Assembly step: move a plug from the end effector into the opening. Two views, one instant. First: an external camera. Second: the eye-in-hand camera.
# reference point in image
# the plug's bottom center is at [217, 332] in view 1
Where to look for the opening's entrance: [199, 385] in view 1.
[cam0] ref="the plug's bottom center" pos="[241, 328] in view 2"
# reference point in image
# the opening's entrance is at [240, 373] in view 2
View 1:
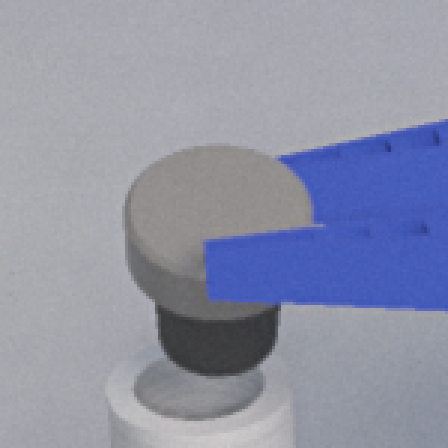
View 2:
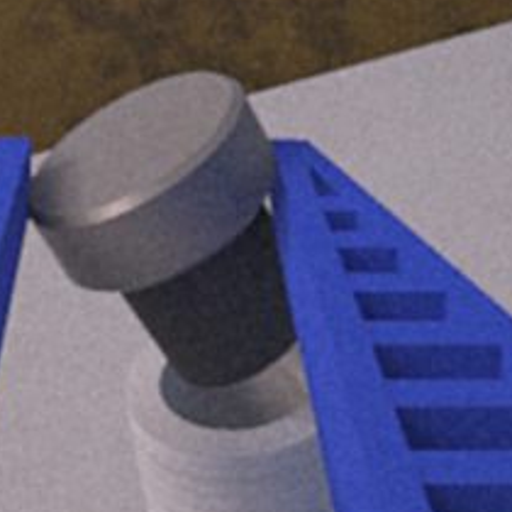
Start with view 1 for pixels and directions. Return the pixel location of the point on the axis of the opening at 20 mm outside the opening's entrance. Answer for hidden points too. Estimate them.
[192, 279]
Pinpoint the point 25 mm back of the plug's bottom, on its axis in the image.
[218, 227]
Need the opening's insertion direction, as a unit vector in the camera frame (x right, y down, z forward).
[0.04, 0.86, 0.51]
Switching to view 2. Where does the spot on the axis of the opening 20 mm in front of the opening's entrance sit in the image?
[217, 239]
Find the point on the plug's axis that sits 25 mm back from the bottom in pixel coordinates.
[147, 170]
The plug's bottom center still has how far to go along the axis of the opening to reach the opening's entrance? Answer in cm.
0.92 cm
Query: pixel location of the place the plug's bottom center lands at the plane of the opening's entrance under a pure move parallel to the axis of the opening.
[251, 389]
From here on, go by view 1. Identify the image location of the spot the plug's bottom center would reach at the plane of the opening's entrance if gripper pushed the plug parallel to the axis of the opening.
[220, 380]
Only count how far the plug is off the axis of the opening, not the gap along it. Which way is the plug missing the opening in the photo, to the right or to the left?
It's missing it to the right.
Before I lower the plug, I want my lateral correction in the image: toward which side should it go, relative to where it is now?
The left.
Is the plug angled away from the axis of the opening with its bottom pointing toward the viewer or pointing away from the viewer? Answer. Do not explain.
Away
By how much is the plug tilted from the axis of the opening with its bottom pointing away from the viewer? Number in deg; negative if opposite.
18
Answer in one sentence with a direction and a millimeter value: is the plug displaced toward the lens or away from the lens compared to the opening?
It is displaced 1.3 mm away from the lens.
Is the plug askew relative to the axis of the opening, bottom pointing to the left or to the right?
Left
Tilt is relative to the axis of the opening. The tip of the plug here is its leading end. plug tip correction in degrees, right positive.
2
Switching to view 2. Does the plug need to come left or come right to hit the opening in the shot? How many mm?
Left, 1.0 mm
